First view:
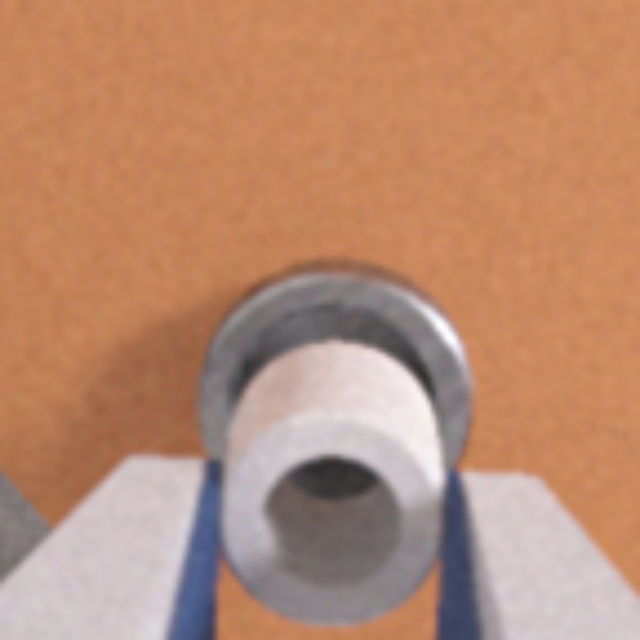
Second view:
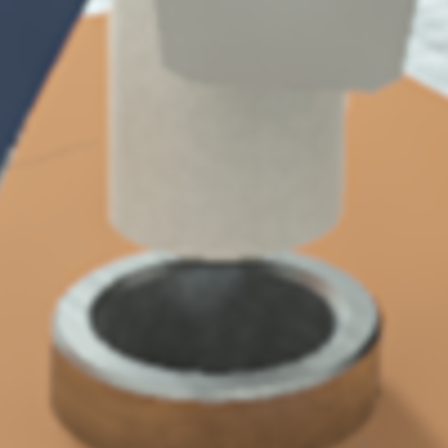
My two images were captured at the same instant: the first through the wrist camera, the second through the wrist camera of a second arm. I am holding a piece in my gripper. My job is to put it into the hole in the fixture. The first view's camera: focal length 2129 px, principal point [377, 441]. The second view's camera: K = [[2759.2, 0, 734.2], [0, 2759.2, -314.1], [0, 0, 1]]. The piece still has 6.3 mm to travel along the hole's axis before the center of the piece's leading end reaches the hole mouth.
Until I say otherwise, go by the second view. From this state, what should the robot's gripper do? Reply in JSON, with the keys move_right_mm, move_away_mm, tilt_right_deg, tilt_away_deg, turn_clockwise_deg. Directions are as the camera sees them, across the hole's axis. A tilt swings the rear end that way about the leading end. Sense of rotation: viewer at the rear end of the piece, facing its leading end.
{"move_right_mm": -0.2, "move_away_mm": 0.0, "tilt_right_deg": 1, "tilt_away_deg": 0, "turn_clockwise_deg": 0}
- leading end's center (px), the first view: [334, 441]
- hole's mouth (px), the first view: [335, 409]
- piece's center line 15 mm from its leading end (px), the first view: [332, 514]
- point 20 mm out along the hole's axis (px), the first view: [330, 509]
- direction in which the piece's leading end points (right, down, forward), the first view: [-0.01, -0.28, 0.96]
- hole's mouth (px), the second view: [219, 312]
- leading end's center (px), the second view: [227, 208]
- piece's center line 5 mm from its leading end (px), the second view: [228, 124]
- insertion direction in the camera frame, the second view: [-0.08, 0.97, 0.24]
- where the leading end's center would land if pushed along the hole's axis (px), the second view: [222, 312]
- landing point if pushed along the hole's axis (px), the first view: [335, 412]
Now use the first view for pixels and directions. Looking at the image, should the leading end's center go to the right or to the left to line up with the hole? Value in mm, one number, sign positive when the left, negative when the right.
0
